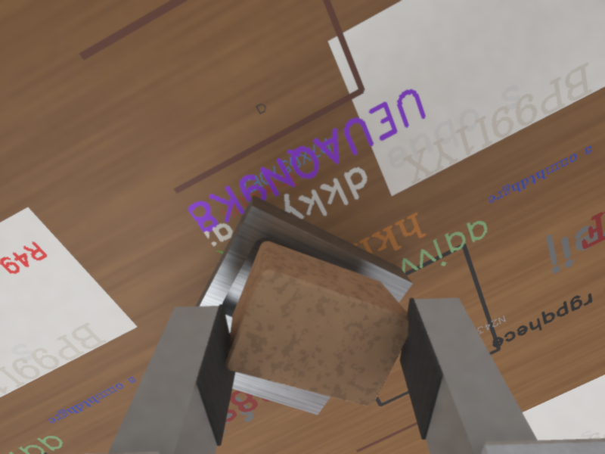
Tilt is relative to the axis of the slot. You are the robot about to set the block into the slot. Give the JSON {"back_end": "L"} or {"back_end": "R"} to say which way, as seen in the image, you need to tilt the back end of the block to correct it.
{"back_end": "L"}
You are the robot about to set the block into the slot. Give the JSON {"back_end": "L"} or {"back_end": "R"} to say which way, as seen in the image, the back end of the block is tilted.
{"back_end": "R"}
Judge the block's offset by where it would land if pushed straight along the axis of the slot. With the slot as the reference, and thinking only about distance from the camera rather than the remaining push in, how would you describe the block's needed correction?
Further from the camera
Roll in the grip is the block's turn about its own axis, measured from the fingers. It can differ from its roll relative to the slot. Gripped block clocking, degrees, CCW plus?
-25°
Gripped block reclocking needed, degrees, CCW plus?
+25°
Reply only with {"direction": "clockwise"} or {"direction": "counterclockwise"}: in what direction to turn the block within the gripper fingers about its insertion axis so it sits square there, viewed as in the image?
{"direction": "counterclockwise"}
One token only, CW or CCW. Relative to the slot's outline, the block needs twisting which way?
CW
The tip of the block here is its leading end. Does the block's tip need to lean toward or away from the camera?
It needs to lean toward the camera.
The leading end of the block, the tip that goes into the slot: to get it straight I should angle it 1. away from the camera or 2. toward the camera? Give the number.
2
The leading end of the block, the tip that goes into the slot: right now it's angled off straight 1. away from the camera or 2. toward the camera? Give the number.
1
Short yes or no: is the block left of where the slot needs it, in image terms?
No
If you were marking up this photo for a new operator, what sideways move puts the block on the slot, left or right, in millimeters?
Left, 3 mm
